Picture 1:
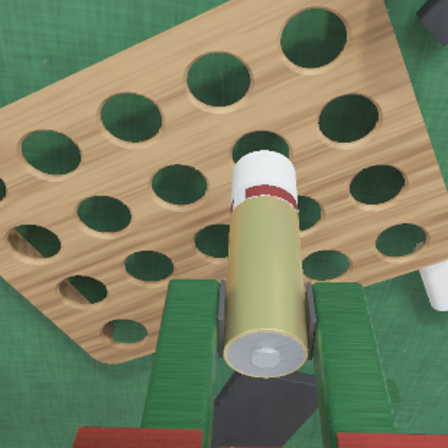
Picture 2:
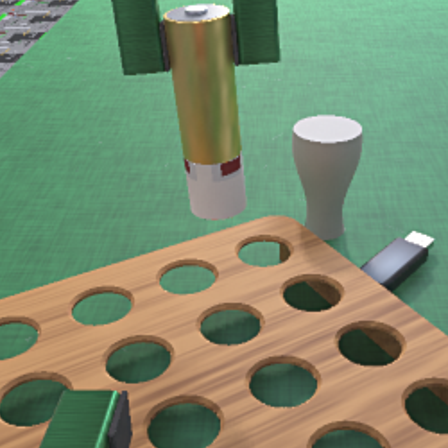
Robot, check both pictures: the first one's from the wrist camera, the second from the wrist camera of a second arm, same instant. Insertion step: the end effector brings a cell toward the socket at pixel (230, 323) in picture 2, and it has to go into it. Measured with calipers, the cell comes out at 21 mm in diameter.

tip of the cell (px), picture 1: [263, 174]
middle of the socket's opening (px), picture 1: [260, 156]
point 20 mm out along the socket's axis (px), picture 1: [263, 188]
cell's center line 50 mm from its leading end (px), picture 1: [265, 291]
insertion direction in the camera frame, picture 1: [-0.03, -0.65, 0.76]
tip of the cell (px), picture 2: [218, 206]
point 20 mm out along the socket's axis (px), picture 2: [227, 280]
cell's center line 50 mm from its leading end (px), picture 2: [203, 75]
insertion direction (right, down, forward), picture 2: [0.01, 0.81, 0.58]
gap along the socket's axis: 0.0389 m
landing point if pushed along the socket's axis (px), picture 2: [224, 290]
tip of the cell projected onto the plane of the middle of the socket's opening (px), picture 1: [258, 111]

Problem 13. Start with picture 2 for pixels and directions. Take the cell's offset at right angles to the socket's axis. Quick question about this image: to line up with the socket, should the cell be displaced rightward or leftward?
It should be displaced rightward.

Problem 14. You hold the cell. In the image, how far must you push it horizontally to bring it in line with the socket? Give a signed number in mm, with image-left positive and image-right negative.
-1.5 mm

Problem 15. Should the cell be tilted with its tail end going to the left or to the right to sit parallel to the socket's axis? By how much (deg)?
right, 3 degrees

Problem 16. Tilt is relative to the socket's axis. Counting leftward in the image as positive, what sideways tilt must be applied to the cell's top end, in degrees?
-3°

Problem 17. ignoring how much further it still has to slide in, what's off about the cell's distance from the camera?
it's too far

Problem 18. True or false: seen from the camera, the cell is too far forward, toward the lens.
False

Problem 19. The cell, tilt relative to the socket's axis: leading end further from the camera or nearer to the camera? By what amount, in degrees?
further, 1 degree
